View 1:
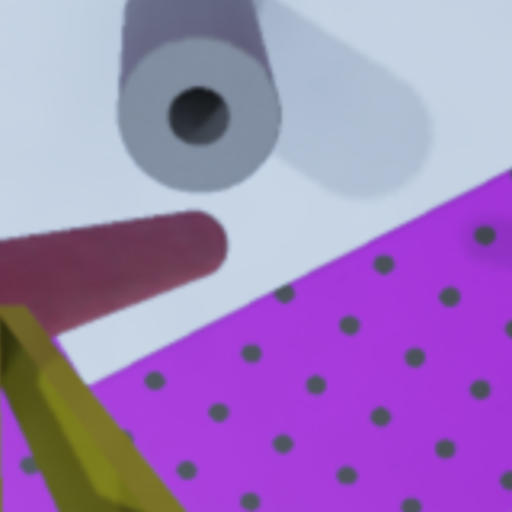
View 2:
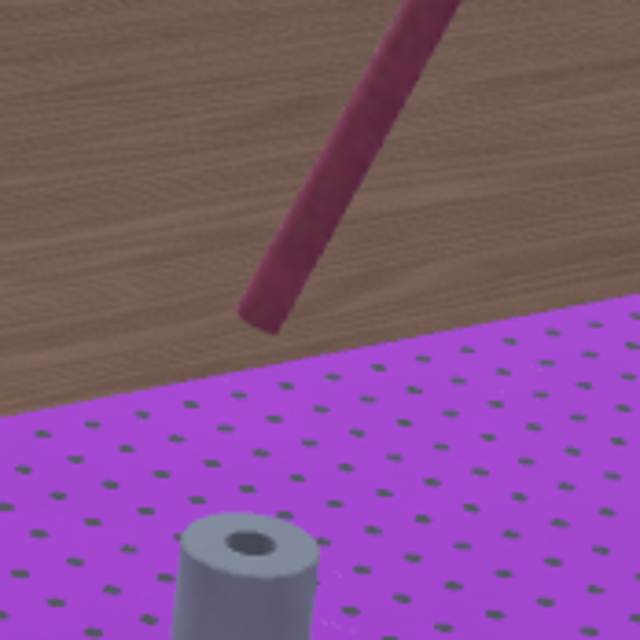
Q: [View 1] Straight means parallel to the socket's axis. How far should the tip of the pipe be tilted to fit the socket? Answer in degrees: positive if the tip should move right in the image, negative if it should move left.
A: -9.6°
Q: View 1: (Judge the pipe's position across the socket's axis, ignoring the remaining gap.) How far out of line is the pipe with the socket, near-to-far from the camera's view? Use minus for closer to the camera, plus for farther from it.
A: +4 mm
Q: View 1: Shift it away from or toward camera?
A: Toward
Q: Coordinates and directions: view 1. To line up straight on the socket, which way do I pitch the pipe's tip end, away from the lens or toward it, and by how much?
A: Toward the lens, 19.0°
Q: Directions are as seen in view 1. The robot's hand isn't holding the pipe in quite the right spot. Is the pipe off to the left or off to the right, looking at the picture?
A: It's off to the left.
